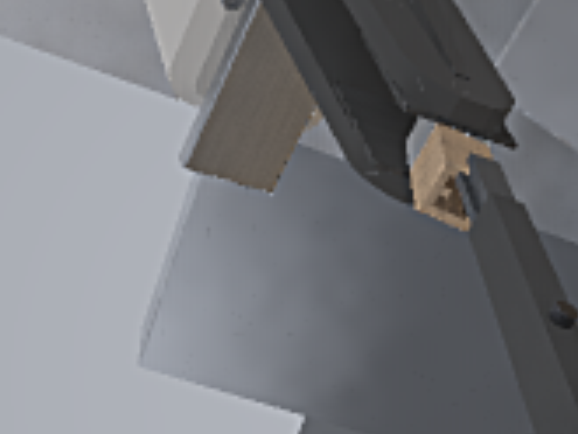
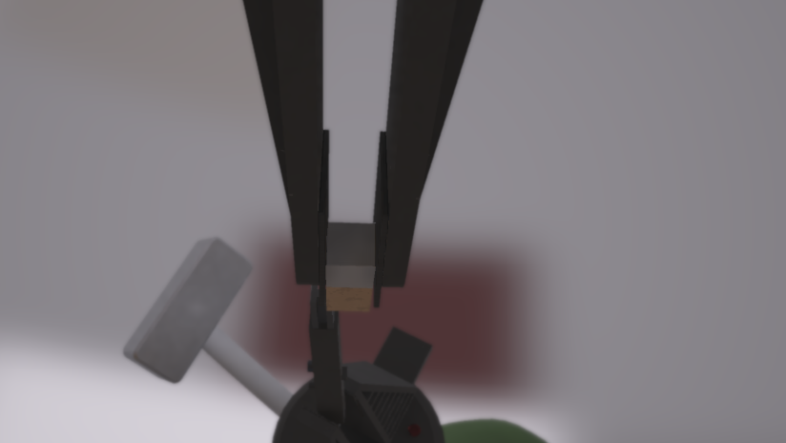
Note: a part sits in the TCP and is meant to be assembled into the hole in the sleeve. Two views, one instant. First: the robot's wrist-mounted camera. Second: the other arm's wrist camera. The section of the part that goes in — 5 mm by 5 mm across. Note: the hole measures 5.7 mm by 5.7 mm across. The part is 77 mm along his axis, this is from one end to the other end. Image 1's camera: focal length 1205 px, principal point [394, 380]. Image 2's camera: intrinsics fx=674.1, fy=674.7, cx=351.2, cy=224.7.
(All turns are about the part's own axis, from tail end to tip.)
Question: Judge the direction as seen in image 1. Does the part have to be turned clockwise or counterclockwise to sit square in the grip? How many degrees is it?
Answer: Counterclockwise, 27°
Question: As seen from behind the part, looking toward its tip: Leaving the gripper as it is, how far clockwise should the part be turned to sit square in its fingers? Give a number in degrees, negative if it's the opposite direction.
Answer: -27
